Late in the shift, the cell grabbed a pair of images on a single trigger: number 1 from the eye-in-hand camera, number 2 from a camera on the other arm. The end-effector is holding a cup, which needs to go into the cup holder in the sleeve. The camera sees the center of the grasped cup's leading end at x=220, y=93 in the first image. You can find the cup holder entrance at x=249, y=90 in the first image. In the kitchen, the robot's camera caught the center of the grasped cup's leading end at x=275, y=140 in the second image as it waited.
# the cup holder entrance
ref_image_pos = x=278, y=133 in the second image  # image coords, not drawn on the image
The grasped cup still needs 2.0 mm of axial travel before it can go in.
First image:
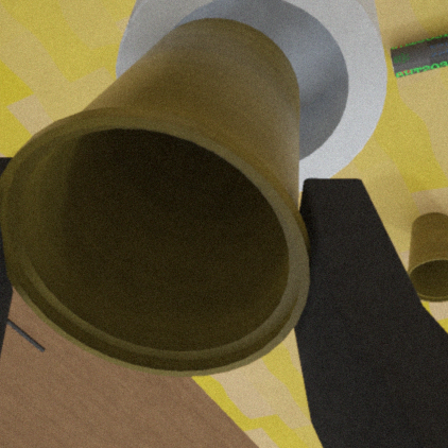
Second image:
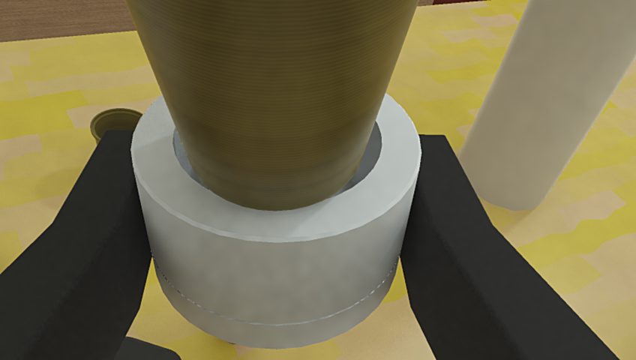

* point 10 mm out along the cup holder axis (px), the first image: x=246, y=124
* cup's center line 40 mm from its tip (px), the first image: x=148, y=258
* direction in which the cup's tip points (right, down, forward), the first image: [0.21, -0.61, 0.76]
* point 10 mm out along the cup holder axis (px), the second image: x=279, y=73
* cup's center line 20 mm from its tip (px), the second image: x=274, y=15
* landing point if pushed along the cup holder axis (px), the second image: x=275, y=152
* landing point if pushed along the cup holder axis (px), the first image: x=221, y=87
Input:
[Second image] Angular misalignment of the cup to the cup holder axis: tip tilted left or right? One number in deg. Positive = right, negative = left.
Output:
1
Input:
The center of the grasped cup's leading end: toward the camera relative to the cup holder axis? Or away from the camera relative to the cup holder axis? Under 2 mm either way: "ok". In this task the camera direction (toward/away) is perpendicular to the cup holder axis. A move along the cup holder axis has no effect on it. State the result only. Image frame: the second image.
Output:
toward
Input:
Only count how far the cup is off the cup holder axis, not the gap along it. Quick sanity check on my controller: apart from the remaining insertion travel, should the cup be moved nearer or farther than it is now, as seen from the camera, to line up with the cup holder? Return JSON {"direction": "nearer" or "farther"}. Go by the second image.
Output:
{"direction": "farther"}
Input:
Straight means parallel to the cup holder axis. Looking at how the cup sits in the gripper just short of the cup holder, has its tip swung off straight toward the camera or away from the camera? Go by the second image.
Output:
Its tip has swung 8° away from the camera.
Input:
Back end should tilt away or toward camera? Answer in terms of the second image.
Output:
away
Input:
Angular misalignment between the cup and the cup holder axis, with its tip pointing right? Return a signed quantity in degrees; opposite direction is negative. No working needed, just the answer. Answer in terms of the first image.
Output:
8
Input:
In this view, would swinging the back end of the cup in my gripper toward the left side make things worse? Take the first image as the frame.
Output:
Yes
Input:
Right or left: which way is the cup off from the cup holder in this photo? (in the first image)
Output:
It's off to the left.
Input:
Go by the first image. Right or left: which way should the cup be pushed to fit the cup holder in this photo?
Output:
It should be pushed to the right.
